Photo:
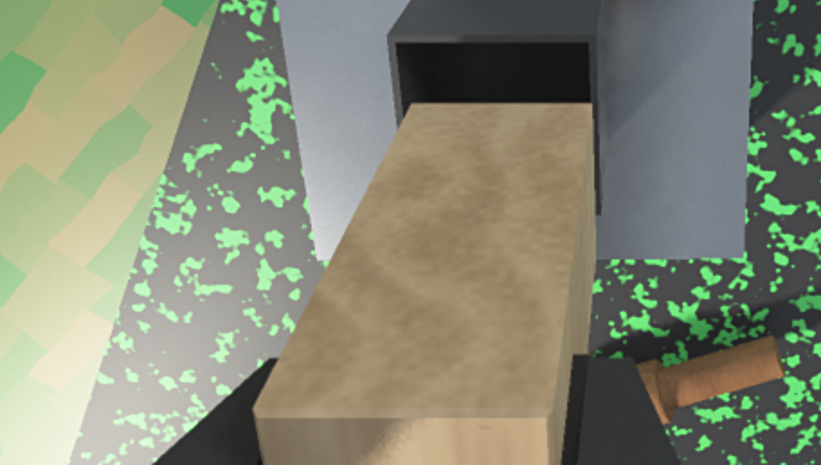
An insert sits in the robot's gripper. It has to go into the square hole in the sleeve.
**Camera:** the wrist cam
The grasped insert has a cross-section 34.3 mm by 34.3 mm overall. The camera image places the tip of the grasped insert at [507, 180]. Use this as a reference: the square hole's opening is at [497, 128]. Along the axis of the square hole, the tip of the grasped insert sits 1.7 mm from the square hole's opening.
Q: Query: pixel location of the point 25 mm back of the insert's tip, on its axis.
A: [487, 254]
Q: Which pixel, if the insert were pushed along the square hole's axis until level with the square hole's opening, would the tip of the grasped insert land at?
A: [508, 175]
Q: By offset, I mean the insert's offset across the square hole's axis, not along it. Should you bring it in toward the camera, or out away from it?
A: In toward the camera
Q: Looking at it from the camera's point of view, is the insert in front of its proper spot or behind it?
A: behind
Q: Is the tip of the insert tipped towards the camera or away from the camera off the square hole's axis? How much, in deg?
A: 0°
